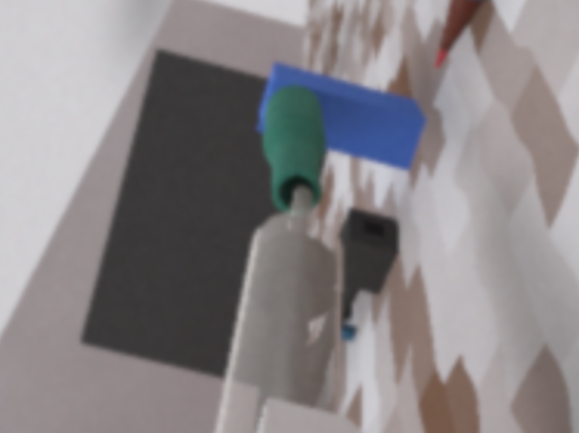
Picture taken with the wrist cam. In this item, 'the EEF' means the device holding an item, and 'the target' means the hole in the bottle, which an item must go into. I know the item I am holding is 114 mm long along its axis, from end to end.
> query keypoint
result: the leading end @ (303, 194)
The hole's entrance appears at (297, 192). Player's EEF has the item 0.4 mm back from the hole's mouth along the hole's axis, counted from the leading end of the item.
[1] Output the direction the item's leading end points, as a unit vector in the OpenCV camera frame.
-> [0.08, -0.42, 0.90]
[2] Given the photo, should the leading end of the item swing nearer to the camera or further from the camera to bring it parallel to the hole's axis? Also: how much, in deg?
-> further, 7 deg
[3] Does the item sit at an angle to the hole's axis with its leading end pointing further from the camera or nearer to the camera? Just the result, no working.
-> nearer
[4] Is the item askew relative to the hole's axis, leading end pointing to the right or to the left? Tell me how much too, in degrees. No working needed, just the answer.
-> right, 4 deg
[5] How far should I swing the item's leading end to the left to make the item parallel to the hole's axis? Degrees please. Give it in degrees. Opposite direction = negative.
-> 4
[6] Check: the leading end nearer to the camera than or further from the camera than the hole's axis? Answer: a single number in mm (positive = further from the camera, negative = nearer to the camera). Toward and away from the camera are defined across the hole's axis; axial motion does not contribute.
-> 0.3
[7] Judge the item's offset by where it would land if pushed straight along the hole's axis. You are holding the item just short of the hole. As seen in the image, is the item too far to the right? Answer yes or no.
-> Yes
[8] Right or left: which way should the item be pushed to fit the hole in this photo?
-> It should be pushed to the left.
